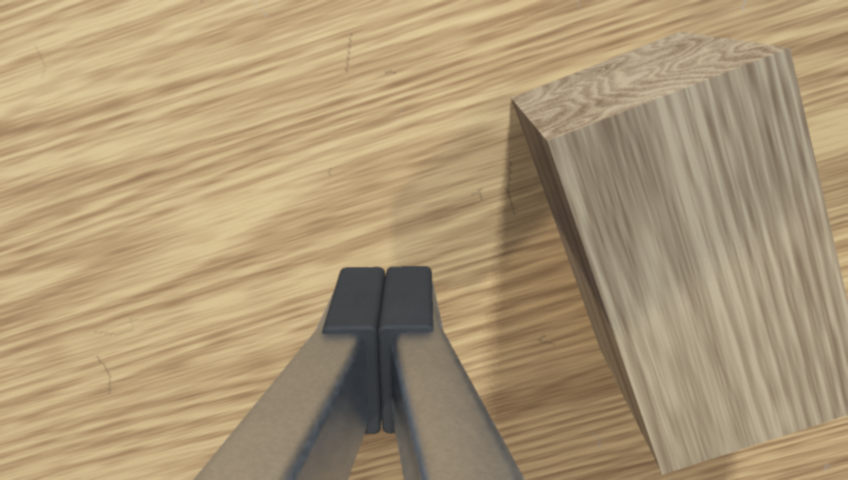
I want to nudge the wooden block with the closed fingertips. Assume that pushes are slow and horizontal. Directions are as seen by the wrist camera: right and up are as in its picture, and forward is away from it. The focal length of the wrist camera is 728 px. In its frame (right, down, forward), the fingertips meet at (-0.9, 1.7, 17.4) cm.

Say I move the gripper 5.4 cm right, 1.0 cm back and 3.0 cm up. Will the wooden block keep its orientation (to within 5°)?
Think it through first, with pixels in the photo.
The push goes from (387, 312) to (624, 184).
In the photo, it goes mostly right.
The center of mass is at (671, 235). Projected to the push's height, it's at (654, 218).
The push's line passes above the center of mass.
Pushing right, above the center of mass, turns it clockwise.
Answer: No.

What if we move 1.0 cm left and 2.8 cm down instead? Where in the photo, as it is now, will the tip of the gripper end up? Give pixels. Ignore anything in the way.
(343, 431)

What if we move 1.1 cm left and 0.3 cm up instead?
(341, 302)
